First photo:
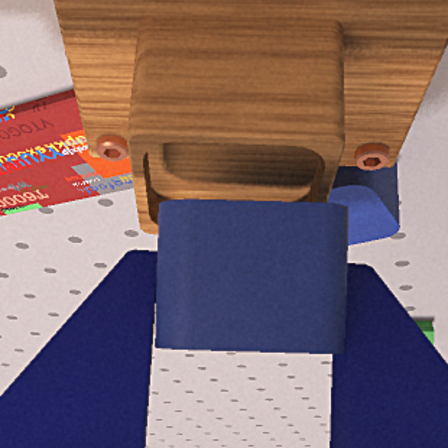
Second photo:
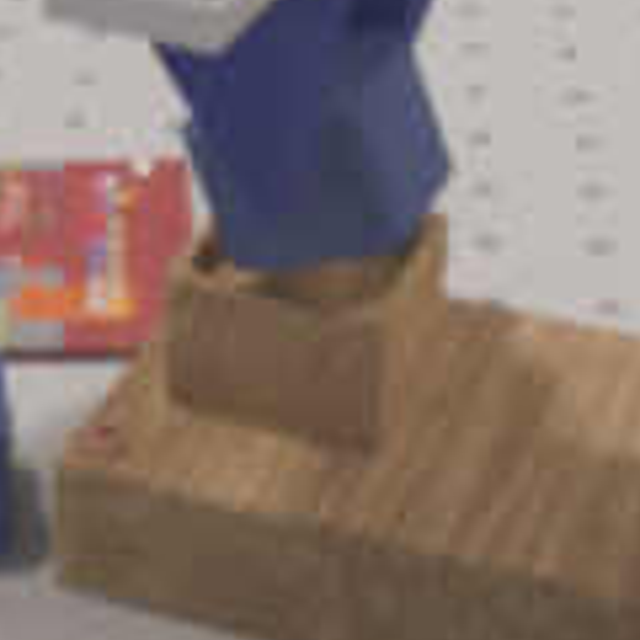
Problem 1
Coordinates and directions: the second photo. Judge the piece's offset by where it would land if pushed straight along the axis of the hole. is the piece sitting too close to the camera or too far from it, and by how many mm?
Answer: too close to the camera, 4.1 mm
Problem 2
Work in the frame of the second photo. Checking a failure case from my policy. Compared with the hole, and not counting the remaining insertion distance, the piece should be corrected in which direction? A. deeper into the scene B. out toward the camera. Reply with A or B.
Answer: A
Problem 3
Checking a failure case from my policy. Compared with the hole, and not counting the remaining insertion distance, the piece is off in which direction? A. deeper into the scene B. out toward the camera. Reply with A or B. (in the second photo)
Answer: B
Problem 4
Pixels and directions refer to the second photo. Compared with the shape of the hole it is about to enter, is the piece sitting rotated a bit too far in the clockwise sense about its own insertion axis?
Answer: Yes
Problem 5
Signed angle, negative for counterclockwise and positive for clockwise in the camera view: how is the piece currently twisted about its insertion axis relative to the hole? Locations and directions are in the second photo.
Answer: 3°
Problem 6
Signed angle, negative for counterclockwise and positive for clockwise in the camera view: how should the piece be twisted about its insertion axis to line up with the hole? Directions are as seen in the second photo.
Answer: -3°
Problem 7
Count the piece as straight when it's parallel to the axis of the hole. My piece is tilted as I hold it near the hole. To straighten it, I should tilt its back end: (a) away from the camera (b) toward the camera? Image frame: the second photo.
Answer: b
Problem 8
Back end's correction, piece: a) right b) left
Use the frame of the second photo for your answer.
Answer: a
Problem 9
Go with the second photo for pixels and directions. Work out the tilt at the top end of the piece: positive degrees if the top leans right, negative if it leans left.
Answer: -20°
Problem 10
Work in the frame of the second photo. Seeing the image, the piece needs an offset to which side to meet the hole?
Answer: The left
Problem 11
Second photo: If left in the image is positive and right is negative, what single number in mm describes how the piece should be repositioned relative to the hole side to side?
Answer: +4.3 mm
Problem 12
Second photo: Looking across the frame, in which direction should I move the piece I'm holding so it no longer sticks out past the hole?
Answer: To the left.
